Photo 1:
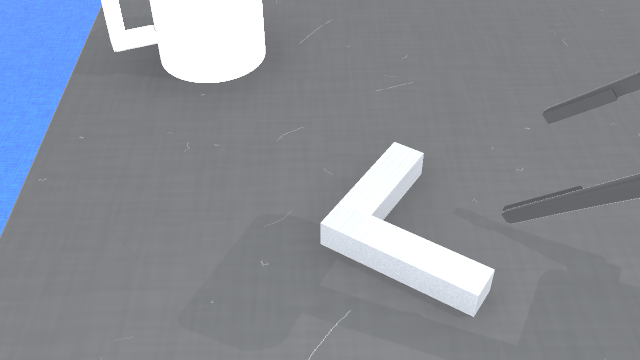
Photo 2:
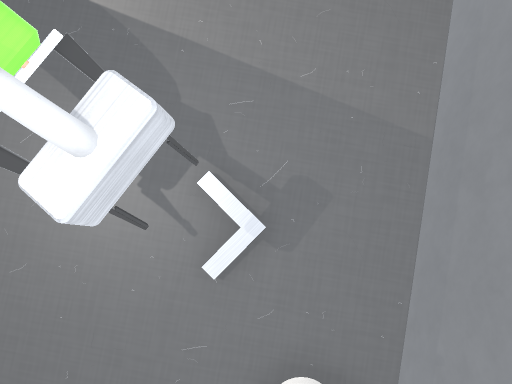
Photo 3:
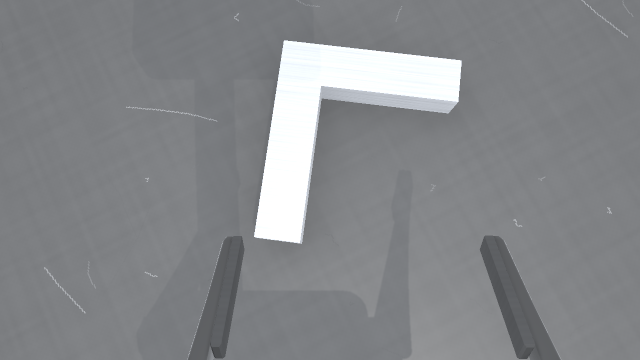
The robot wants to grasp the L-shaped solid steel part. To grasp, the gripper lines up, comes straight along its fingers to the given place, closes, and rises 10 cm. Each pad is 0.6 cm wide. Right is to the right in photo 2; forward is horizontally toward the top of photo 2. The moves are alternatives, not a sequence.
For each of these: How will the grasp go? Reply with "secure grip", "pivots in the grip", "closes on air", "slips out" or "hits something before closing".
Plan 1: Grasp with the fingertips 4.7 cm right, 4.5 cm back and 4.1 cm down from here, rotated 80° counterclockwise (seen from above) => closes on air
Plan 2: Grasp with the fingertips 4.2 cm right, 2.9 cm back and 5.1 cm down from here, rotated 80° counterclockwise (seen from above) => secure grip
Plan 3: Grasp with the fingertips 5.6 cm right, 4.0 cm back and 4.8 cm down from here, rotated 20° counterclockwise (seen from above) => hits something before closing
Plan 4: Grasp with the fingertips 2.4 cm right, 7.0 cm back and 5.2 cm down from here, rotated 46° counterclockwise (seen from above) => slips out
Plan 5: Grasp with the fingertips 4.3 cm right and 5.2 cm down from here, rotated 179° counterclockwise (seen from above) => secure grip
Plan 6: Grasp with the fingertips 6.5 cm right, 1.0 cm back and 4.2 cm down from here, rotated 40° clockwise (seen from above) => closes on air
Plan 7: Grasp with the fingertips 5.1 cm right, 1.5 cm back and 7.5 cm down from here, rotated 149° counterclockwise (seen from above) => hits something before closing
